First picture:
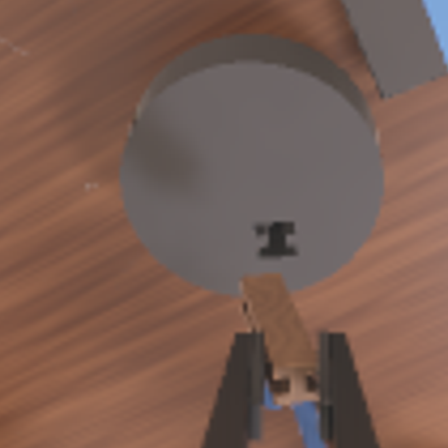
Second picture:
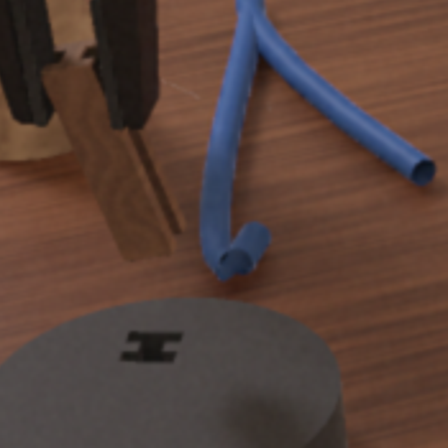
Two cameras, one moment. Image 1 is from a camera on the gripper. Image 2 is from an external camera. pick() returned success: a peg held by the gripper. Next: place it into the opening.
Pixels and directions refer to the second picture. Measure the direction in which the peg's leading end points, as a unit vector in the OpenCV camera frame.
[0.24, 0.74, 0.63]
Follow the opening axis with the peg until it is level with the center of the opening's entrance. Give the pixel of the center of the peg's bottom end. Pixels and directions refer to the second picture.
(171, 344)
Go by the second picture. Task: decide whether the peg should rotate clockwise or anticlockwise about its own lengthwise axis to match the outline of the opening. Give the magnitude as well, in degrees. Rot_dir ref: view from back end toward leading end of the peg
5 degrees anticlockwise
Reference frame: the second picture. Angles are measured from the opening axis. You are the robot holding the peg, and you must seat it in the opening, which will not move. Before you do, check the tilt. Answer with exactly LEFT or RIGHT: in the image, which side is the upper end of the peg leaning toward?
LEFT
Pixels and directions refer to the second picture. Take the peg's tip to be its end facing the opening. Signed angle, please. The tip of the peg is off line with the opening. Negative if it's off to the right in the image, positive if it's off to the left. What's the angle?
-13°
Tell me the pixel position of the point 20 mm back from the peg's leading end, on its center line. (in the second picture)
(106, 131)
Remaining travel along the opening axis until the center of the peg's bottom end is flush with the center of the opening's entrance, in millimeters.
18 mm
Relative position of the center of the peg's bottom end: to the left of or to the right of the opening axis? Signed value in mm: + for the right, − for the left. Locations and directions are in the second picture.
3
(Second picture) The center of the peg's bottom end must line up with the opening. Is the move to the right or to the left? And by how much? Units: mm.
3 mm left
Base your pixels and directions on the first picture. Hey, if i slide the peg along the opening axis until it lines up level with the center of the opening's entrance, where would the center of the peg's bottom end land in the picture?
(262, 244)
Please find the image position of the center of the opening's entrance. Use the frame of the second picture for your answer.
(151, 346)
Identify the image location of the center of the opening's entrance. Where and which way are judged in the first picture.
(276, 240)
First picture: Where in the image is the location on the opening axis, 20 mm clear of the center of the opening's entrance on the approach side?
(275, 292)
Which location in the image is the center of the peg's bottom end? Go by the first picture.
(260, 291)
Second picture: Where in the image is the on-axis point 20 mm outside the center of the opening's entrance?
(133, 235)
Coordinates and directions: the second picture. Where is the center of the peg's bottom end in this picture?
(156, 243)
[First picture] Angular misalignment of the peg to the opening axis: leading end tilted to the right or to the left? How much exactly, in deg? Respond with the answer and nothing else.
12 degrees left
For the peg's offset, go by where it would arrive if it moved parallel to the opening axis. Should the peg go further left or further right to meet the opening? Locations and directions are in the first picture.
right
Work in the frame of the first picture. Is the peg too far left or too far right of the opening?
left
